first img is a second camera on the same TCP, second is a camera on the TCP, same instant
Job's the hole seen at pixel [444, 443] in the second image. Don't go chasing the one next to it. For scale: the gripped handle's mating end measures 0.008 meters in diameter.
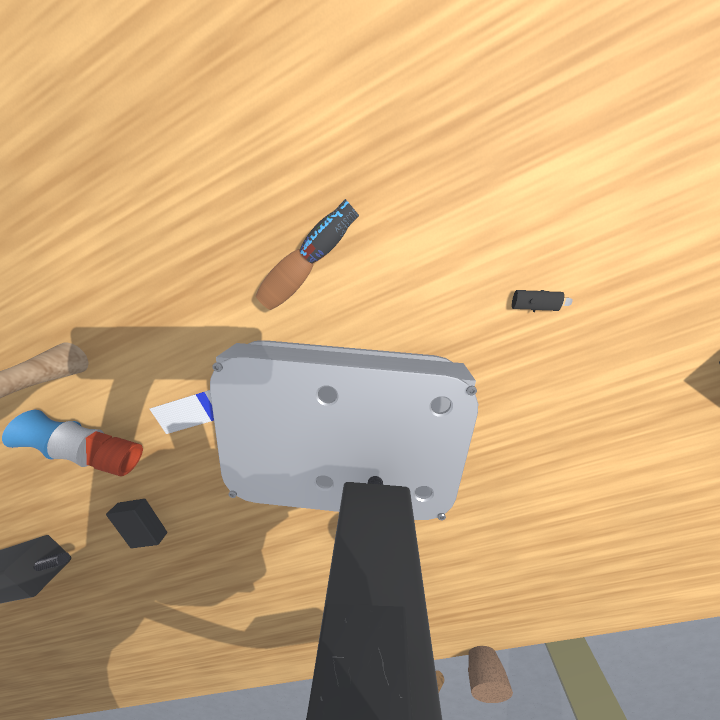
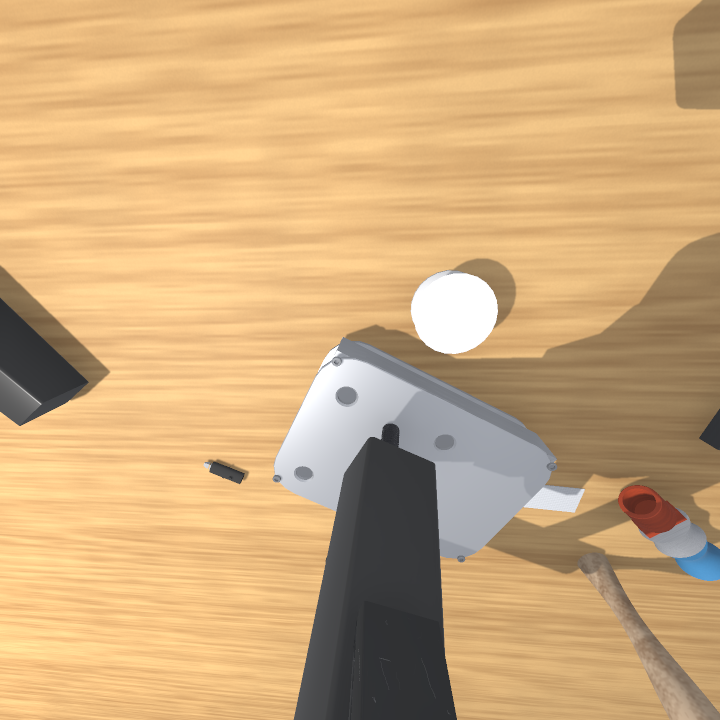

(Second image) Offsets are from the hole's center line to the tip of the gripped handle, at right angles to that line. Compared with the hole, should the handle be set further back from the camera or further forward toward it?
Further back

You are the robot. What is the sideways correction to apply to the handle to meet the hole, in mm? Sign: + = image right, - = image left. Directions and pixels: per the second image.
+23.4 mm

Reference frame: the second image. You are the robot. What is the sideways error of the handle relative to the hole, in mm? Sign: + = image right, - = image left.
-23.4 mm

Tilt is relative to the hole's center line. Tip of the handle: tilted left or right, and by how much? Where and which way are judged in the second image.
Right by 7°

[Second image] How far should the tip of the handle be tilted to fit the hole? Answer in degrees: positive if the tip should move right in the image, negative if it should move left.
-7°

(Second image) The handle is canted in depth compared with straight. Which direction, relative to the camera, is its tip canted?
Toward the camera
